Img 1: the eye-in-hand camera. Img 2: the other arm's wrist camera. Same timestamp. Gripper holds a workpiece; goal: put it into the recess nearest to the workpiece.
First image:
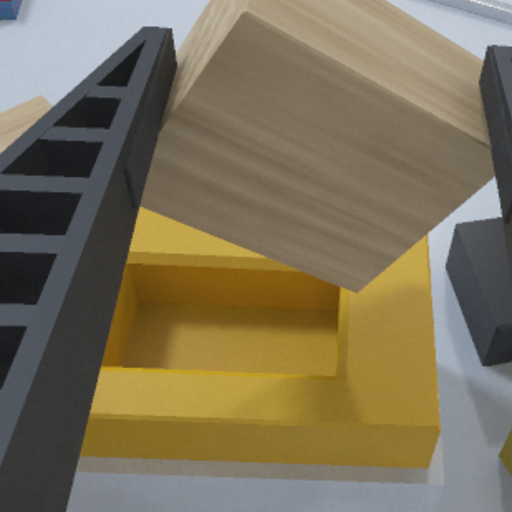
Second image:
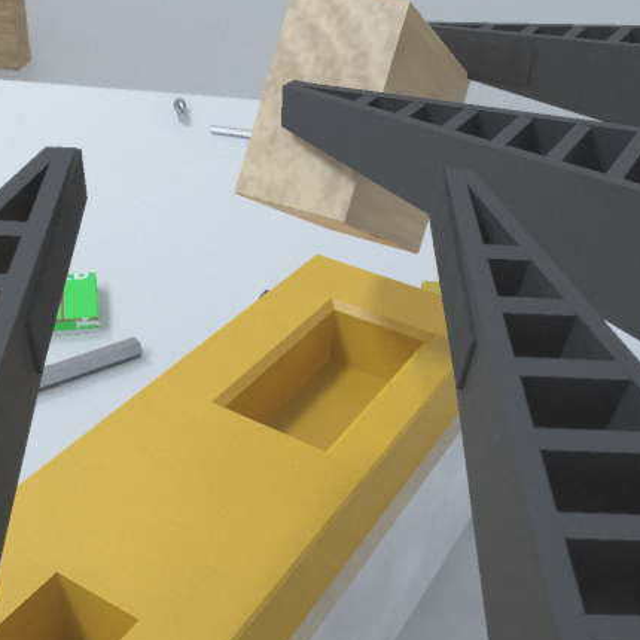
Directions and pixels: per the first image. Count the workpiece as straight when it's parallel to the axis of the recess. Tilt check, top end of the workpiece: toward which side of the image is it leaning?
Right

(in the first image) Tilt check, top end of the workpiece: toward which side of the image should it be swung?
Left

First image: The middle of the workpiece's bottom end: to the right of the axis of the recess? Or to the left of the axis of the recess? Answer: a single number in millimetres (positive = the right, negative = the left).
7

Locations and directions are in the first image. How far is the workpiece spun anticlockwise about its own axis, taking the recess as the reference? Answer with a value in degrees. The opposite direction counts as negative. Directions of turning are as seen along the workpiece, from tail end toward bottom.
0.9

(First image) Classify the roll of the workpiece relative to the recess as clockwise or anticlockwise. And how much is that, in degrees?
0.9 degrees anticlockwise

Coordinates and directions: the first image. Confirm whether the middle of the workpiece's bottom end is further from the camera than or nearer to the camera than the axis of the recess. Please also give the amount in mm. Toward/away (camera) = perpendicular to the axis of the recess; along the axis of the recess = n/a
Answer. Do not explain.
4 mm further

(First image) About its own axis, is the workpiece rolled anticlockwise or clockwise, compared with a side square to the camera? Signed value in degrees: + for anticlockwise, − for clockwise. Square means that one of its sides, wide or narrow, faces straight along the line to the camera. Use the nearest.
24.4
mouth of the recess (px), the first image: (226, 312)
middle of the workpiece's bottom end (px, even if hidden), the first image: (251, 198)
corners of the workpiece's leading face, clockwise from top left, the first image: (146, 102), (353, 198), (354, 292), (117, 197)
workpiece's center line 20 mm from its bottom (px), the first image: (305, 136)
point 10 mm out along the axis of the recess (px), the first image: (223, 286)
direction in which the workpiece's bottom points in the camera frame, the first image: [-0.58, 0.59, 0.56]
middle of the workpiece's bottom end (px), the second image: (333, 226)
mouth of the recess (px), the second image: (331, 365)
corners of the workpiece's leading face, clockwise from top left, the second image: (236, 194), (342, 223), (416, 253), (327, 229)
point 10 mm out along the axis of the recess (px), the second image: (333, 331)
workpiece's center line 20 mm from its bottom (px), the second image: (359, 141)
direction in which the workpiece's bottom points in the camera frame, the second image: [-0.28, 0.96, 0.05]
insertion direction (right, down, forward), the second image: [-0.05, 0.85, 0.53]
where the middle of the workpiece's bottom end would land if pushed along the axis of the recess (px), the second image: (325, 346)
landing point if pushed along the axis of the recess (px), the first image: (257, 293)

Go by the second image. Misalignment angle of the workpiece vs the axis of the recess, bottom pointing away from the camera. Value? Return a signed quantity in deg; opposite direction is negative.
-29.2

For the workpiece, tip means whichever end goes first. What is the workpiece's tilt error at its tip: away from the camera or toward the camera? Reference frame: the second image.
The tip is off by 29.2° toward the camera.

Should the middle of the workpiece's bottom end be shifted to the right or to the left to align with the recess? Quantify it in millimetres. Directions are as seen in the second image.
2 mm right

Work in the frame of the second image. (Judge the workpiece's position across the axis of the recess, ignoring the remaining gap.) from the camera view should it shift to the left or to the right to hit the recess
to the right
